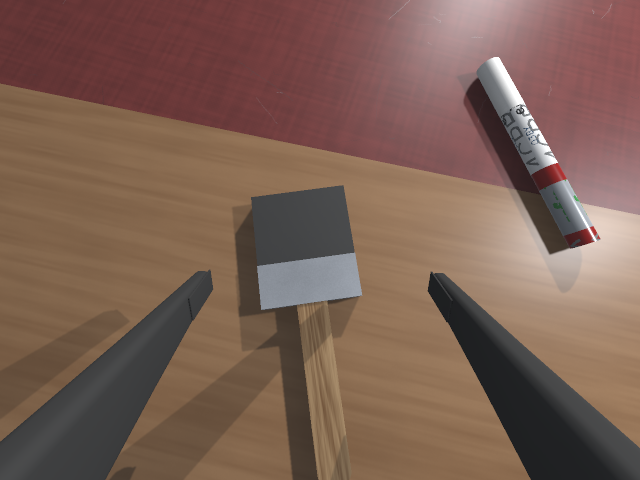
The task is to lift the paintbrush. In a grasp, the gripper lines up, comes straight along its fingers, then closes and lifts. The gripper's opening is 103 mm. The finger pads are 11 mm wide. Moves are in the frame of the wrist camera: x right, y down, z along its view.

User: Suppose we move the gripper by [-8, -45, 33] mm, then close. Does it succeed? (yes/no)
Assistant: no

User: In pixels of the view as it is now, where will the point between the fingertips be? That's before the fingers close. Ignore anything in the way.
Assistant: [306, 196]
